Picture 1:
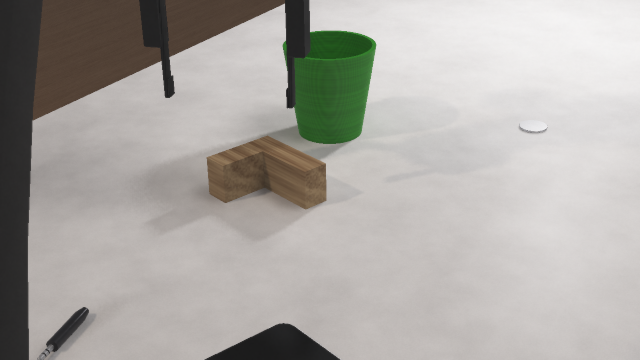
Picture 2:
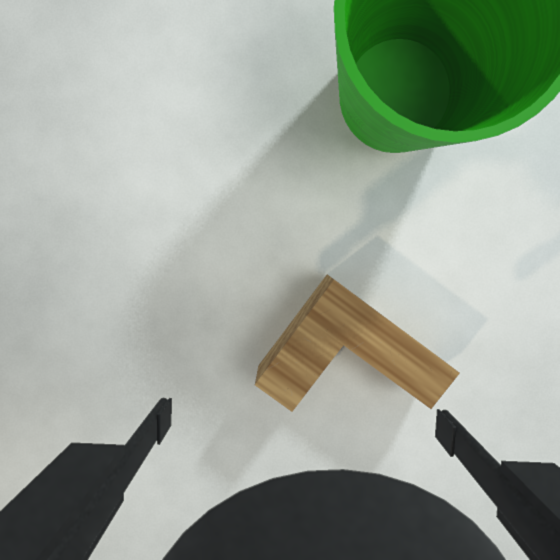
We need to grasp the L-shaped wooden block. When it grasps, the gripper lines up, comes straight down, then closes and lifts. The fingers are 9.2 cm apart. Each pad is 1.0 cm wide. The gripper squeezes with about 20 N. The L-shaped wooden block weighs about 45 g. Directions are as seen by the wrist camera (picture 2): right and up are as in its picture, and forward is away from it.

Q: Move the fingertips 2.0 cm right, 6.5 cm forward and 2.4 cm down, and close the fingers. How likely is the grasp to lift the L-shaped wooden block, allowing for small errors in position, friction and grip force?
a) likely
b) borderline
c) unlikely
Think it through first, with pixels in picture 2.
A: Open fingertips: (243, 421) and (429, 429)
Their height above the table: 1.6 cm
Way in: clear.
Between the pads: nothing. They close 0.7 cm to the side of it.
Answer: c

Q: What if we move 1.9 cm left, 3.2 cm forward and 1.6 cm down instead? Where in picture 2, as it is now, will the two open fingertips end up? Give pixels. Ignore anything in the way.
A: (145, 427) and (363, 436)
